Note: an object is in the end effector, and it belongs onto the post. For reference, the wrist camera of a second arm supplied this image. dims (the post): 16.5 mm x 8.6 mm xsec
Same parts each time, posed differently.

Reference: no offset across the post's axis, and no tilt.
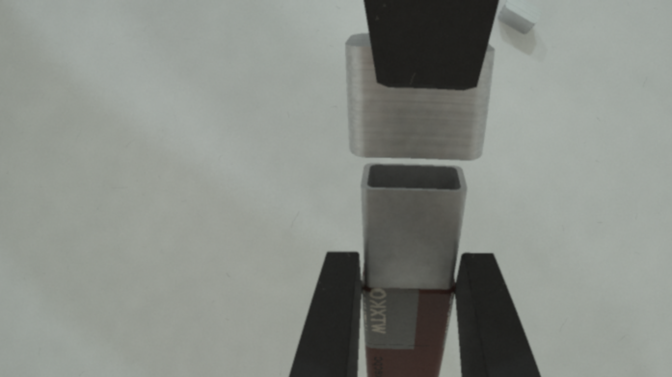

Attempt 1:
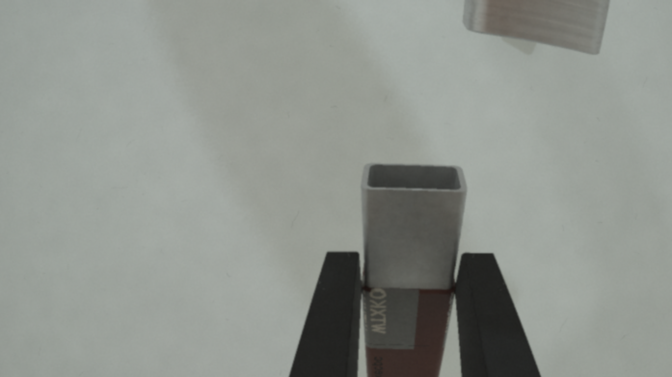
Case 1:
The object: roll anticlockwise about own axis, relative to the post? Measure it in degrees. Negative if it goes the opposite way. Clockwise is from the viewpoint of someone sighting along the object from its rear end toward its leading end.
-4
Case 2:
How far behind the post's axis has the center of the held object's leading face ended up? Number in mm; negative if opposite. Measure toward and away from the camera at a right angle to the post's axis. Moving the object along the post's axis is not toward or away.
5.3
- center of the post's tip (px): (413, 176)

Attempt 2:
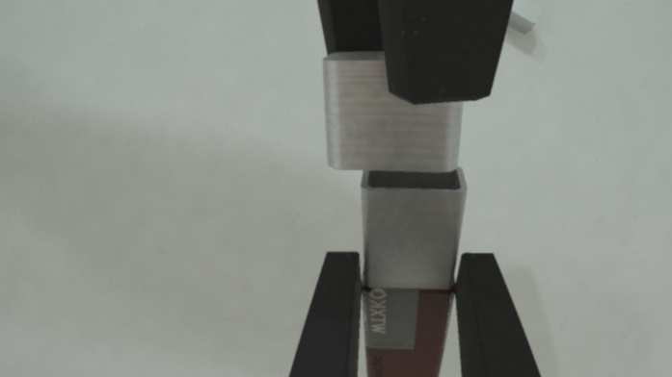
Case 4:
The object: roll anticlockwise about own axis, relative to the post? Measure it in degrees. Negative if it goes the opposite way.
0
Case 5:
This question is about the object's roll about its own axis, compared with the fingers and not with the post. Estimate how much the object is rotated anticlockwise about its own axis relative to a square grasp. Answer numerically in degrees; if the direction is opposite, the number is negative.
-28
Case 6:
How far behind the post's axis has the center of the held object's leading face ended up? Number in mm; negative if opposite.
0.0
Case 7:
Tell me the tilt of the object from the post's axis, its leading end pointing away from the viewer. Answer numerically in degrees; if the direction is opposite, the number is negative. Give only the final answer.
-6
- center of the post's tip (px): (413, 176)

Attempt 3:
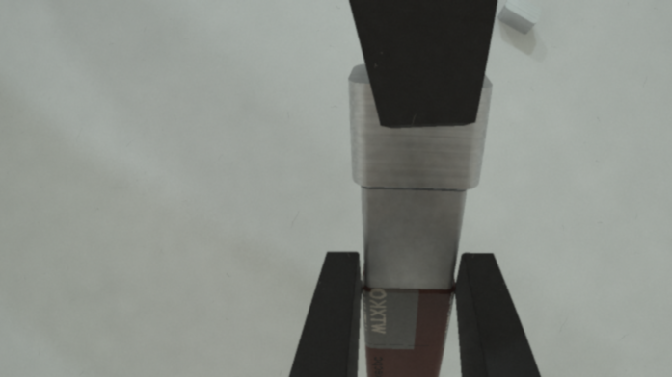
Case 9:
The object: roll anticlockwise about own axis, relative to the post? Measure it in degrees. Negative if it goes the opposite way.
0
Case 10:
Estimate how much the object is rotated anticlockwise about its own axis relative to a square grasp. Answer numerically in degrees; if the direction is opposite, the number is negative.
-1
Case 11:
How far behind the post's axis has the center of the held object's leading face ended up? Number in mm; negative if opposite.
0.2
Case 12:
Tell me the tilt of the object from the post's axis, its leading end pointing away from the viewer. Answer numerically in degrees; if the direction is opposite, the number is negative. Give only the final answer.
0
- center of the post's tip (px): (413, 176)
